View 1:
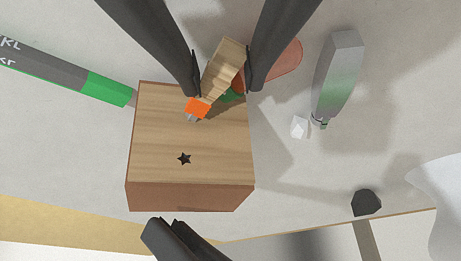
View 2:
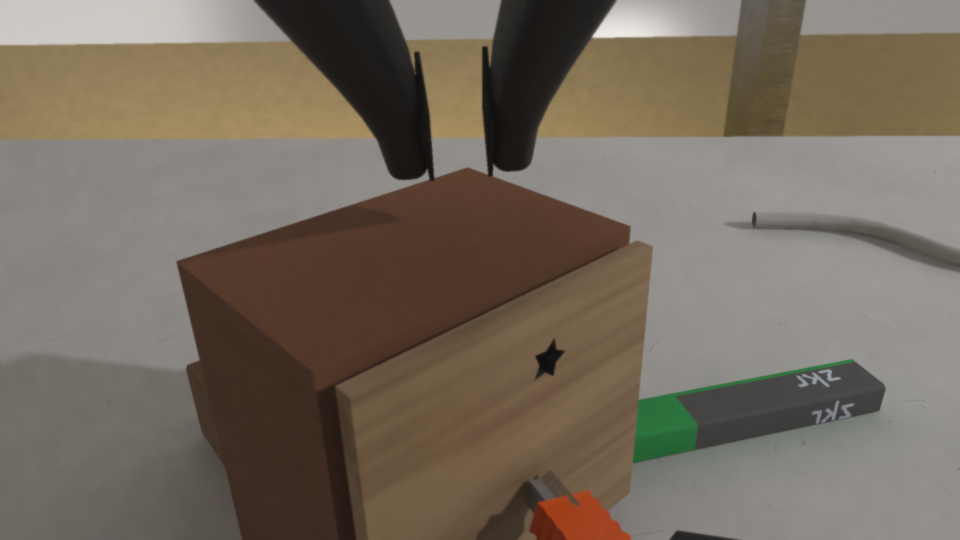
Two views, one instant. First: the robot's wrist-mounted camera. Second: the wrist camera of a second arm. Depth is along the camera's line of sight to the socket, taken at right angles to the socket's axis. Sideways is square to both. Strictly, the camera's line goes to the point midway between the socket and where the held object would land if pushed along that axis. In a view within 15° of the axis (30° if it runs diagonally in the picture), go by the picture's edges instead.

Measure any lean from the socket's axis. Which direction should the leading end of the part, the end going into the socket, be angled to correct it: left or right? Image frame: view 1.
right
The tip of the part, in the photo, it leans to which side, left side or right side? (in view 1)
left
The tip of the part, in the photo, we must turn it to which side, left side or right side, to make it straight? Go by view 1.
right
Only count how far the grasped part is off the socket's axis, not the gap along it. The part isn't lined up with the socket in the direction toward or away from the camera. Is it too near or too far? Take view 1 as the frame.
Too far
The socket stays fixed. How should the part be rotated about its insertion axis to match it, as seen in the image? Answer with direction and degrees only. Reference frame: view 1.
counterclockwise 13 degrees
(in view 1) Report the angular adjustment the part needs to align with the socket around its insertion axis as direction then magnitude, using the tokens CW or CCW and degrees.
CCW 13
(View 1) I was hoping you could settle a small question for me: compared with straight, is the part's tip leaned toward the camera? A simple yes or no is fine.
Yes
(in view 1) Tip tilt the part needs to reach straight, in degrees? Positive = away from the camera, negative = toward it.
+5°
